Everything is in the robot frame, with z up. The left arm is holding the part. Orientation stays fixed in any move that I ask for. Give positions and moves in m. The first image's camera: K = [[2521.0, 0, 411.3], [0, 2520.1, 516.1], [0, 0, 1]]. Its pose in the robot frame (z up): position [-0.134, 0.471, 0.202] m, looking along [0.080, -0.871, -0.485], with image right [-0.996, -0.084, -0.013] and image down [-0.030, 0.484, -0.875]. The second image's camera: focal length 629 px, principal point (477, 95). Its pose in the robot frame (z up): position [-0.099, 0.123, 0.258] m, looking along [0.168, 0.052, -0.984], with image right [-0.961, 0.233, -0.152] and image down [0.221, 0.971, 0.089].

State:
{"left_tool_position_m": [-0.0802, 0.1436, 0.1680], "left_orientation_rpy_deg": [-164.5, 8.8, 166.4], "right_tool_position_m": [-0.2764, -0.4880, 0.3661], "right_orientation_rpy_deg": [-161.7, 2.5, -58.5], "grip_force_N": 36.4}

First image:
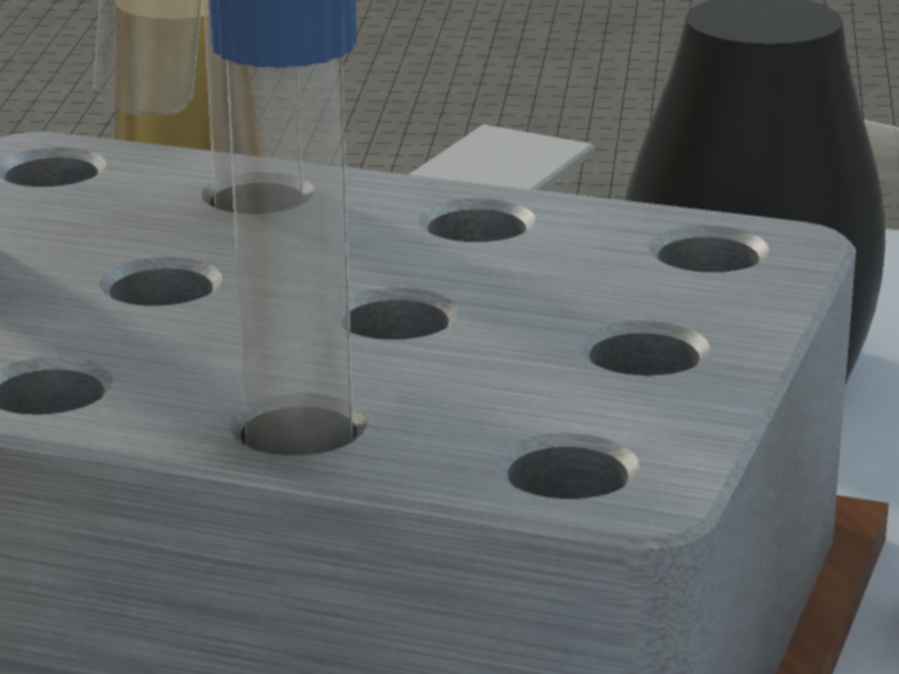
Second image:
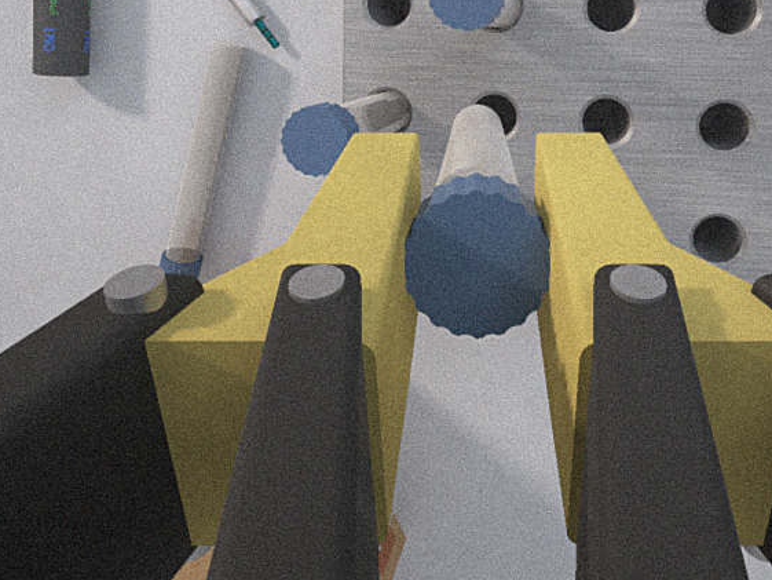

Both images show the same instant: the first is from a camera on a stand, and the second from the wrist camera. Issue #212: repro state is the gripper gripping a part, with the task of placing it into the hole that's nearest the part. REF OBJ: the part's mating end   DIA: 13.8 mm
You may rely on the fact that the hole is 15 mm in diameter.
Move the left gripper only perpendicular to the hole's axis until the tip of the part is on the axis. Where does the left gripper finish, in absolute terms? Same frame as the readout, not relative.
[-0.0812, 0.1440, 0.1680]
